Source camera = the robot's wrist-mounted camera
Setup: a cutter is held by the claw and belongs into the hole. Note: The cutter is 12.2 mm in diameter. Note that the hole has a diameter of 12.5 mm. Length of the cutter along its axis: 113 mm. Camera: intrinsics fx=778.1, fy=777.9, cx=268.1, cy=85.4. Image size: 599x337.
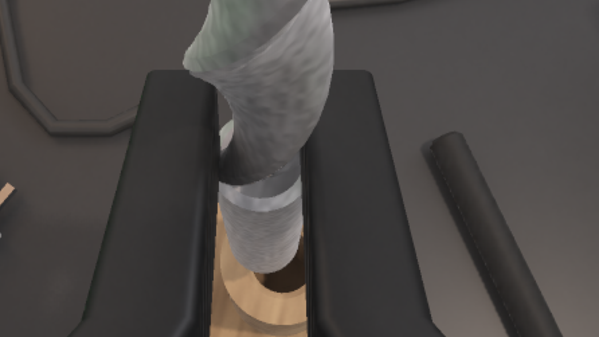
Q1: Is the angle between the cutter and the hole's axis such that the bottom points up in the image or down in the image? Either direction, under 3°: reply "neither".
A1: neither

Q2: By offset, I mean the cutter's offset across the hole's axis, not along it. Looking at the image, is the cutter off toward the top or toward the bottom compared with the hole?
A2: It's off toward the top of the image.

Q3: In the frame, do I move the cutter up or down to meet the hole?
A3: down
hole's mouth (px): (282, 259)
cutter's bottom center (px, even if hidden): (264, 238)
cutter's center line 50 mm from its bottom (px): (261, 158)
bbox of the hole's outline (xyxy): [251, 228, 314, 292]
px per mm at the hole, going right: 5.1
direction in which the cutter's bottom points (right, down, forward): [0.00, 0.37, 0.93]

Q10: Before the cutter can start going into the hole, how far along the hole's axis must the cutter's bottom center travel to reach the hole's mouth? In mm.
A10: Can't tell exactly from nearly end-on: probably 3 to 20 mm. A look from the side would settle it.
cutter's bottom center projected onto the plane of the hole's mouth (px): (264, 255)
